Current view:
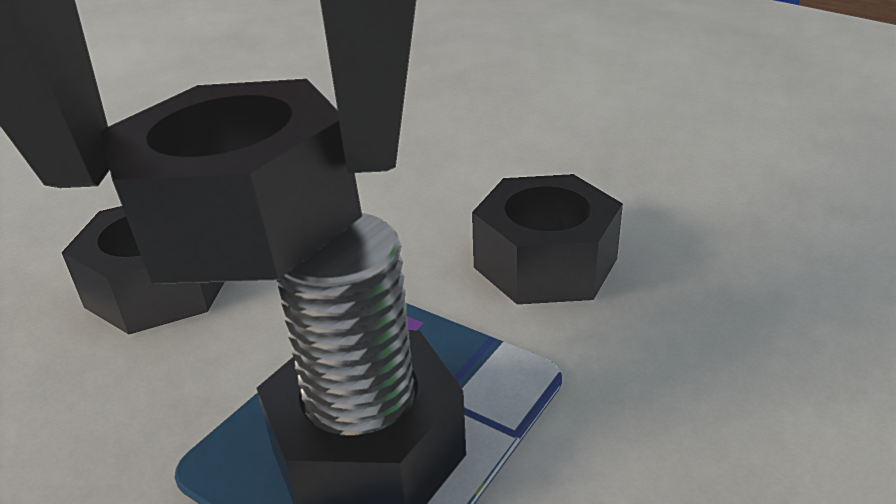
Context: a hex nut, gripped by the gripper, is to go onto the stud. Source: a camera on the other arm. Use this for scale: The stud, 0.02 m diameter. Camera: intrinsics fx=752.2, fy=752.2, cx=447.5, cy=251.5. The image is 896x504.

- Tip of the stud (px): (336, 242)
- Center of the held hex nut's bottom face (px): (247, 222)
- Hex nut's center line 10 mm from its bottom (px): (232, 166)
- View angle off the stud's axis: 57 degrees
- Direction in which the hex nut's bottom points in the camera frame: [0.09, 0.82, 0.56]

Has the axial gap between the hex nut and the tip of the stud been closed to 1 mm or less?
Yes
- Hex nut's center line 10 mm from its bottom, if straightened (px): (235, 166)
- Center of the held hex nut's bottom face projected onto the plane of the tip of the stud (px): (249, 227)
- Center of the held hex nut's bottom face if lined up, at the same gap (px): (335, 237)

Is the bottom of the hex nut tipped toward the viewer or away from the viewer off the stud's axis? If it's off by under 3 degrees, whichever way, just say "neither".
neither

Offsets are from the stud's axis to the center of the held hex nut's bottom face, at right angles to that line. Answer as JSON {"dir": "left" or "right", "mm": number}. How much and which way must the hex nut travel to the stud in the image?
{"dir": "right", "mm": 13}

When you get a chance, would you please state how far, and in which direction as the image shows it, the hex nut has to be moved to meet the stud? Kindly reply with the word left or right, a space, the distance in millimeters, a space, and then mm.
right 13 mm

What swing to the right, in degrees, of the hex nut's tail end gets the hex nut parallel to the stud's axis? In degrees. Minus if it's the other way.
2

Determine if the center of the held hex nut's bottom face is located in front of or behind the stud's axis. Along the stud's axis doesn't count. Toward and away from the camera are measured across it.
Behind
